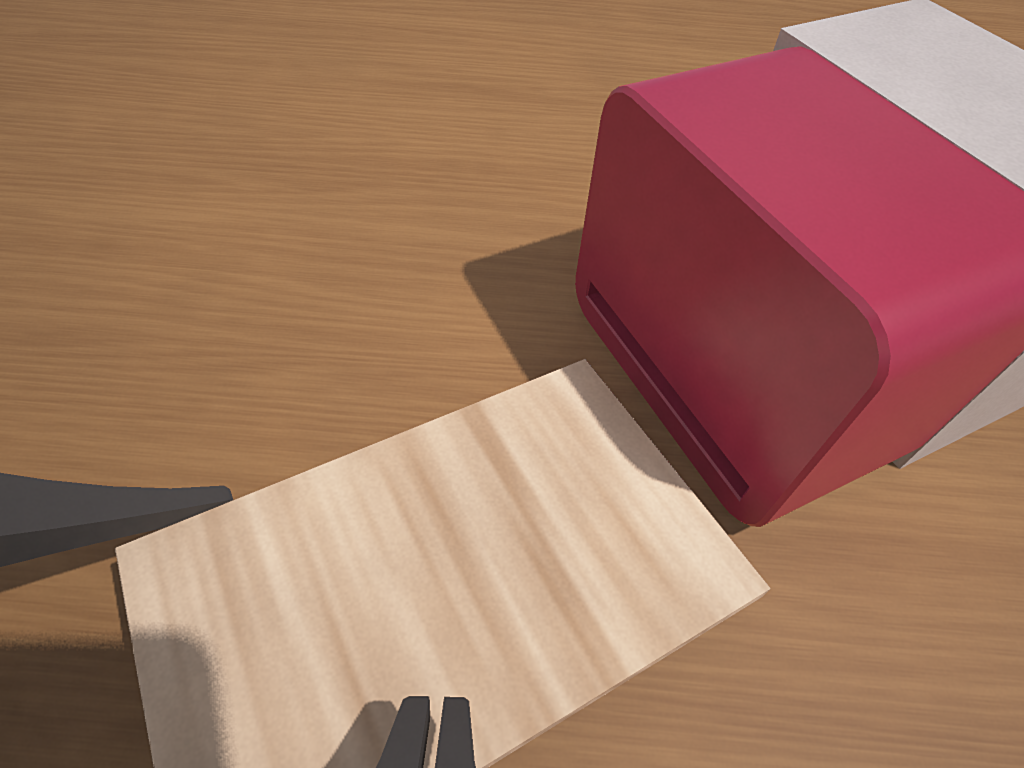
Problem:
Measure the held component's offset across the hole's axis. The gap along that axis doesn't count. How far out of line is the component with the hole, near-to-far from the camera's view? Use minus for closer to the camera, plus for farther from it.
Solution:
-6.7 mm

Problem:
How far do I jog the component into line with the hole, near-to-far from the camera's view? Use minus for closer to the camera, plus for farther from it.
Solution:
+6.7 mm

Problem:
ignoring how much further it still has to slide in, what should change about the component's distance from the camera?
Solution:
make it farther

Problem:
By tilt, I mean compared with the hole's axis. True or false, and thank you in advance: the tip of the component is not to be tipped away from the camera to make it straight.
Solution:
True

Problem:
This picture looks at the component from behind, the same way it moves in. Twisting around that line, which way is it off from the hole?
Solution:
Counterclockwise.

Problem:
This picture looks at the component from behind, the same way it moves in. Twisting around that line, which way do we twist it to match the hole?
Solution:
Clockwise.

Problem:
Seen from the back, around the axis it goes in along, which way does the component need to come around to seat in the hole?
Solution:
Clockwise

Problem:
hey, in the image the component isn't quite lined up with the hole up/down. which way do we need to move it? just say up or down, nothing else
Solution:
up

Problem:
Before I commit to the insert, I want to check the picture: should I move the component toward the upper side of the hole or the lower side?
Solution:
Move it toward the upper side in the picture.

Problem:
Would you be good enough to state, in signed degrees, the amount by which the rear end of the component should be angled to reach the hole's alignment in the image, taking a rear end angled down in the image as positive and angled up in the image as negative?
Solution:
-2°
